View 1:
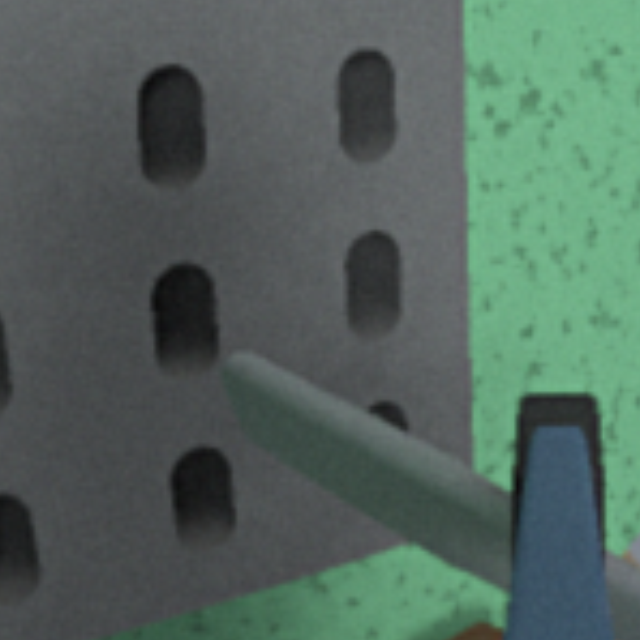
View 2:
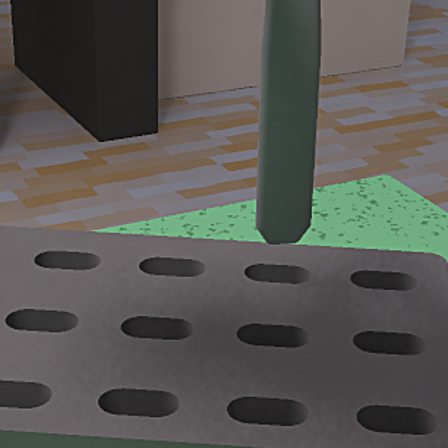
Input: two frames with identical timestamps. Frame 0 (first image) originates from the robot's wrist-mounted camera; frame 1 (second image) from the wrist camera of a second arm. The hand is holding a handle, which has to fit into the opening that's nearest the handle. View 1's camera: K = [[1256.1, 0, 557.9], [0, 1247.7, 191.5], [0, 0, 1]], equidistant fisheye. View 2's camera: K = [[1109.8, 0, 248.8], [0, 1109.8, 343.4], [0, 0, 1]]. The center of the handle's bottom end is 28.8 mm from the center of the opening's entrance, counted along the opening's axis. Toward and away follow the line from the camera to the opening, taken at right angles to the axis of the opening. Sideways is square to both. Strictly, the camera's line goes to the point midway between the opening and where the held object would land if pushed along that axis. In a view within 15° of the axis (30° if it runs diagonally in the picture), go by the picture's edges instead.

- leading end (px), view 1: (237, 390)
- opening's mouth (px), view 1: (185, 322)
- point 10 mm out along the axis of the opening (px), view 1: (212, 339)
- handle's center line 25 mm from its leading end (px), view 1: (337, 448)
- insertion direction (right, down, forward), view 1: [-0.63, -0.15, 0.76]
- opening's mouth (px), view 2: (273, 335)
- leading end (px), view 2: (282, 240)
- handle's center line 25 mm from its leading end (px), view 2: (287, 137)
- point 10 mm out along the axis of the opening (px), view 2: (275, 300)
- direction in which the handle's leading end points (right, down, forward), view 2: [-0.02, 0.86, 0.51]
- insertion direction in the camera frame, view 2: [-0.04, 0.85, 0.53]
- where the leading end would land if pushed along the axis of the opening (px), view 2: (275, 346)
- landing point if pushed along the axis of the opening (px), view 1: (154, 334)
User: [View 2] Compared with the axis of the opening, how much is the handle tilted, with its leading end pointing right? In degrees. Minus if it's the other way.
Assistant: 1
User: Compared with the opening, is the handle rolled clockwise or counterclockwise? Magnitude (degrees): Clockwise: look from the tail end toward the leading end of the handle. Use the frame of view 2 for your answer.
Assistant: 16 degrees counterclockwise
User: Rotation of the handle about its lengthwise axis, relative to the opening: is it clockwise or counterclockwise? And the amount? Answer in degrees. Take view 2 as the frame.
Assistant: 16 degrees counterclockwise
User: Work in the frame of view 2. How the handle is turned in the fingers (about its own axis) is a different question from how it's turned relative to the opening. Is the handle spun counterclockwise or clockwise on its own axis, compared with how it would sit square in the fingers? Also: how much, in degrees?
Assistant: 16 degrees counterclockwise
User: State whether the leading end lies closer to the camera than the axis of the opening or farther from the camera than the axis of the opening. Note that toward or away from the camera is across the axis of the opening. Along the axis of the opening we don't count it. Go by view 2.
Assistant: closer
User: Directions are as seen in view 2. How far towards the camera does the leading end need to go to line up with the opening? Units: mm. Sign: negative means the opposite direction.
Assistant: -5.1
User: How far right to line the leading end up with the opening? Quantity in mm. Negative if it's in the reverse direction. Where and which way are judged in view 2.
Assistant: -0.8
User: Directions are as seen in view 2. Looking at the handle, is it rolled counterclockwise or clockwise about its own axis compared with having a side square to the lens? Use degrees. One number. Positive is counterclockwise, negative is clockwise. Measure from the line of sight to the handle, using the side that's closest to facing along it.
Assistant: 15
